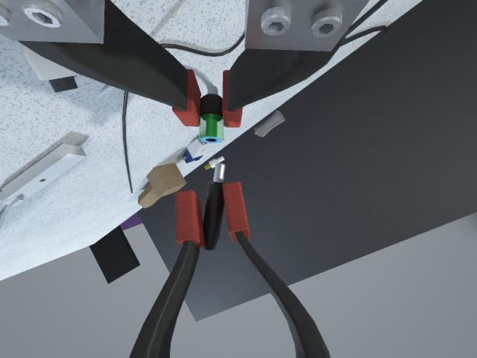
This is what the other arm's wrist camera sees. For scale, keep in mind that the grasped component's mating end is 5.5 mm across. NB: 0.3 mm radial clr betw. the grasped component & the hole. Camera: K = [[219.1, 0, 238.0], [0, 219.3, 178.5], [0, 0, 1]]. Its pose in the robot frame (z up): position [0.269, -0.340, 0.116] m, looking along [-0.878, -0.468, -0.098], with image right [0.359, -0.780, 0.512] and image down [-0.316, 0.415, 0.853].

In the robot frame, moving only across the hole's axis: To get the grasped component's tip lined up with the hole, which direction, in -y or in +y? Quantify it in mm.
+y, 5 mm

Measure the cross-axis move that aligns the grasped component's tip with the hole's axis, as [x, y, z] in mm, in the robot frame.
[-0.7, 4.7, -2.8]

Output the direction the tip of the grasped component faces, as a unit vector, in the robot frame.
[0.37, -0.52, -0.77]

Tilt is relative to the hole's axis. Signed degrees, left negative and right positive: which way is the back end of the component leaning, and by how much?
-6°

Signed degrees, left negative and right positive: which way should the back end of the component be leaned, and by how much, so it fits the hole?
+6°

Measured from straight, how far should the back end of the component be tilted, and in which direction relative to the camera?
9°, toward the camera

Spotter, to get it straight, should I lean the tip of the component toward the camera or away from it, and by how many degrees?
Away from the camera, 9°

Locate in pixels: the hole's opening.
[211, 140]

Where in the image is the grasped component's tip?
[220, 163]

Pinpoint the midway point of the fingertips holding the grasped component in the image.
[211, 195]

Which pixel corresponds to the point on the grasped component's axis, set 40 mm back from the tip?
[210, 236]

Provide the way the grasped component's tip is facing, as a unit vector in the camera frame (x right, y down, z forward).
[0.14, -0.99, -0.01]

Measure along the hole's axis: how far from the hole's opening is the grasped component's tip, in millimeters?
13 mm

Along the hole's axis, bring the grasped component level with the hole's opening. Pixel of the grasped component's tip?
[221, 140]
